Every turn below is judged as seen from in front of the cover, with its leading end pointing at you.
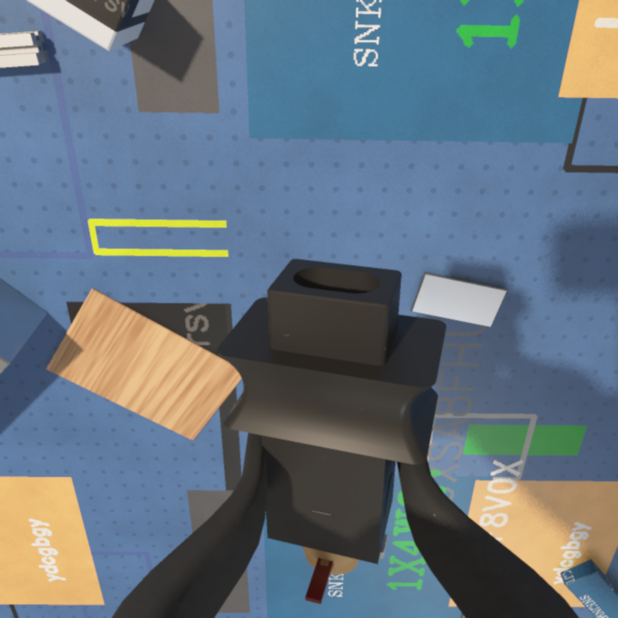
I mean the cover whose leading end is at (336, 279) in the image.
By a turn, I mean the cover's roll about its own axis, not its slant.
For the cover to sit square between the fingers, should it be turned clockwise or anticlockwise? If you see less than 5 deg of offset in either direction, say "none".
Anticlockwise
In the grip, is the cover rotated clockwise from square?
Yes
